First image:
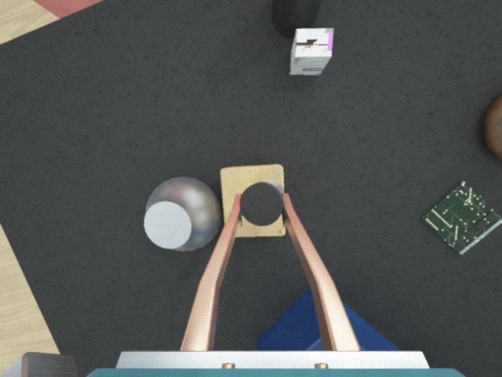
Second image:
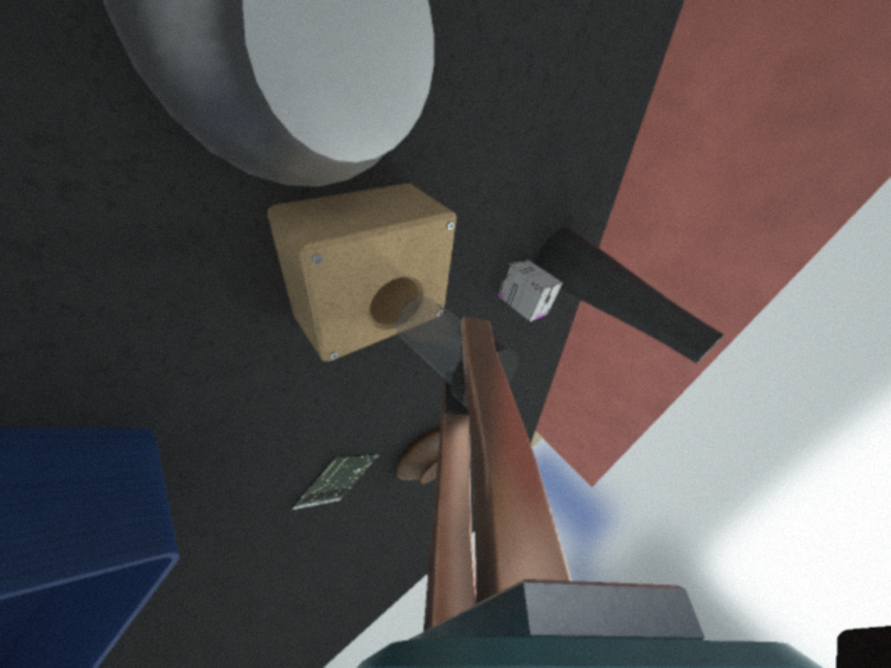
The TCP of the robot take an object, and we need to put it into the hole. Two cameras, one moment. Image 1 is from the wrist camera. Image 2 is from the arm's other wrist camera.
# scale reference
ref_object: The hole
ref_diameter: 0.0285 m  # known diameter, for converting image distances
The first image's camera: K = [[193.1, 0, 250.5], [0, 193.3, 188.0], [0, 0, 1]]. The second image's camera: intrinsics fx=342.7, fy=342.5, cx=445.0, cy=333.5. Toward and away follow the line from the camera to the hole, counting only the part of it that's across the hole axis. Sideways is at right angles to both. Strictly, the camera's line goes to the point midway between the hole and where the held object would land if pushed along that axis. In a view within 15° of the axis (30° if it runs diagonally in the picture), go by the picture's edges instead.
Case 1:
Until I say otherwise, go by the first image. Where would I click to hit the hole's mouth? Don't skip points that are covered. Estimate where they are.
(262, 198)
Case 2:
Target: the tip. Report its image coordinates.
(270, 191)
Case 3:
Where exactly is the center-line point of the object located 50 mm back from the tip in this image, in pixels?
(262, 202)
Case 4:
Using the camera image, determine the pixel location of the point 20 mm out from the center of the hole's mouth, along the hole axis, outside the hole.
(261, 203)
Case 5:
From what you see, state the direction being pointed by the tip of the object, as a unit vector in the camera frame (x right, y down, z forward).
[0.22, -0.15, 0.96]
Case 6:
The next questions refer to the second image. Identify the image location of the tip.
(416, 318)
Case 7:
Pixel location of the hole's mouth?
(397, 304)
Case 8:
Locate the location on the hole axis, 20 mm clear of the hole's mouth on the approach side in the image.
(419, 326)
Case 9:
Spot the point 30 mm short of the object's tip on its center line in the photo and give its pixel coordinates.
(451, 347)
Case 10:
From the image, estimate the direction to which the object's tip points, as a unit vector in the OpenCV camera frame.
[-0.61, -0.49, 0.62]
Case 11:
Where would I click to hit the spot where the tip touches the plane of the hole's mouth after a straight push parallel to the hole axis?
(410, 312)
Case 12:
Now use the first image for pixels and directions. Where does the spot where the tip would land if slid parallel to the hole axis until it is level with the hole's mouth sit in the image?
(270, 190)
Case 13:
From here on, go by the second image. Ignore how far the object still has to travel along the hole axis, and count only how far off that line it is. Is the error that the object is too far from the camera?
Yes
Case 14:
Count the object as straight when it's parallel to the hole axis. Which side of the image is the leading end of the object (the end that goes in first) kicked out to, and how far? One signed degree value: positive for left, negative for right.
5°
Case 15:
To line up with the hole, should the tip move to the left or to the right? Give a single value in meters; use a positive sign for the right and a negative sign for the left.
-0.0021
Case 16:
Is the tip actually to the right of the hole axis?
yes
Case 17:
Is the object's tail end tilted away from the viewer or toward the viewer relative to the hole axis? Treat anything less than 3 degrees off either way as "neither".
toward
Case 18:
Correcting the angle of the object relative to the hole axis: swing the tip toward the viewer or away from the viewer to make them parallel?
toward
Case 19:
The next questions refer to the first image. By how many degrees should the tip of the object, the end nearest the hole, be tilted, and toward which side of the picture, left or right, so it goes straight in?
8° to the left
